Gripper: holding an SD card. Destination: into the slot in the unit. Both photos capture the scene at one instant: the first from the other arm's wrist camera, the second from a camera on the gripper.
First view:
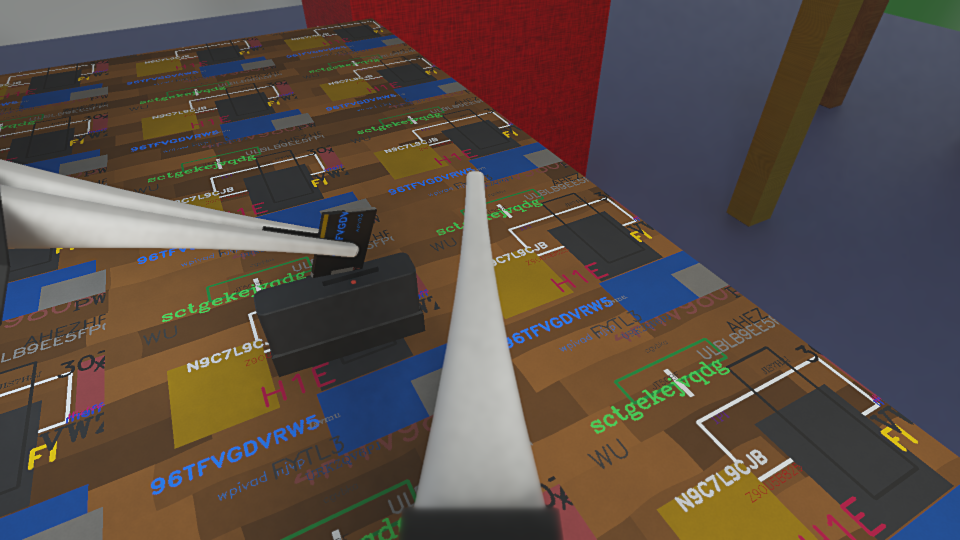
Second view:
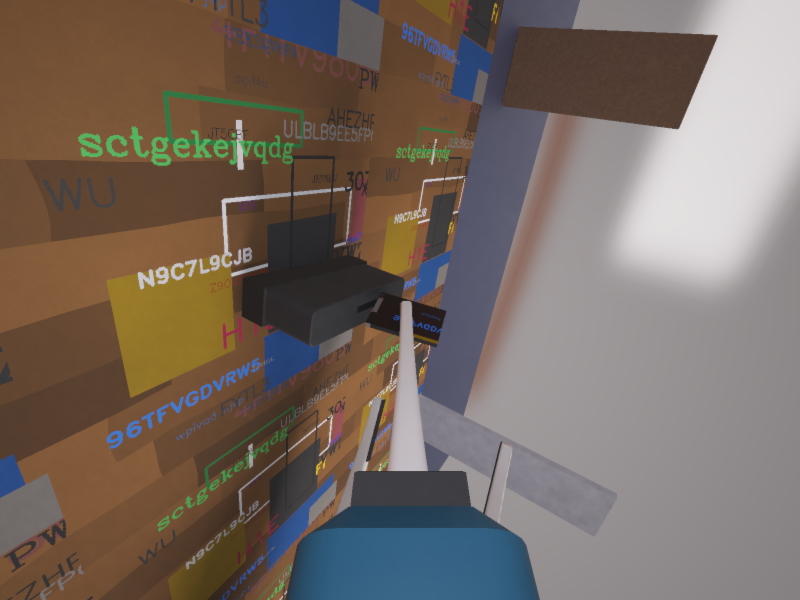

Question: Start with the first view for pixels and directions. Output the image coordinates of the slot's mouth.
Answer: (351, 276)
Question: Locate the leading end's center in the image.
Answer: (337, 272)
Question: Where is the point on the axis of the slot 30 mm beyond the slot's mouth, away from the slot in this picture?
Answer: (339, 220)
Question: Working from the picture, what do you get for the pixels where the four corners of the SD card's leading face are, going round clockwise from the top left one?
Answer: (310, 275), (360, 266), (362, 269), (312, 278)
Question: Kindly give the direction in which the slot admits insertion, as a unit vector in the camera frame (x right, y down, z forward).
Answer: [0.01, 0.76, 0.65]
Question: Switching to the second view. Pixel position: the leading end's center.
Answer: (373, 308)
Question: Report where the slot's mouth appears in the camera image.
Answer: (373, 303)
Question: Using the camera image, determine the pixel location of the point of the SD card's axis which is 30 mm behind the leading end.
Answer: (437, 327)
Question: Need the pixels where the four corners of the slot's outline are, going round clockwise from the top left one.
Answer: (357, 306), (388, 294), (387, 300), (356, 313)
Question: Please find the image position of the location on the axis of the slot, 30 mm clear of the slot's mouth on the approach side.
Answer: (429, 326)
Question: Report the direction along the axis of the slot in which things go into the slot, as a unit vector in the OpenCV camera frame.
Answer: [-0.85, -0.34, 0.41]
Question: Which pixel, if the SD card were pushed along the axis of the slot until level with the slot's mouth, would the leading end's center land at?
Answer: (366, 305)
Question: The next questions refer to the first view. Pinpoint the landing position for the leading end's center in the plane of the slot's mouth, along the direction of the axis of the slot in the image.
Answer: (338, 278)
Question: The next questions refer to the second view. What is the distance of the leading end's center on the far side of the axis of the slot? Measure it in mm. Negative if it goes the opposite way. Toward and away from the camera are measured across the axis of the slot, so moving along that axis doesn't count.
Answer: -5
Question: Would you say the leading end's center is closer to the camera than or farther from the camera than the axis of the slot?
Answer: closer
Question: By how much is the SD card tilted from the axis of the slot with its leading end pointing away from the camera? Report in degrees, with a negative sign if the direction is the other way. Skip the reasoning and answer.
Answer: -18
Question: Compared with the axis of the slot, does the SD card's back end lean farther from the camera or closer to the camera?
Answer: farther
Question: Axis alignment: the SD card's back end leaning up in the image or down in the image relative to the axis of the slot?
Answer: up
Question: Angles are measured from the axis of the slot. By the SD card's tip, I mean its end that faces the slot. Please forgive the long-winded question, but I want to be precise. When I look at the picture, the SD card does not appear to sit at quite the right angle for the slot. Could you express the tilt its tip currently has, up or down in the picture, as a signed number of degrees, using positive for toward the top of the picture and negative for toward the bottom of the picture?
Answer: -6°
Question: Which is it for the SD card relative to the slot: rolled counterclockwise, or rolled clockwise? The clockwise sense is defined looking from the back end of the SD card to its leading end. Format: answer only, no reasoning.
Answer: counterclockwise
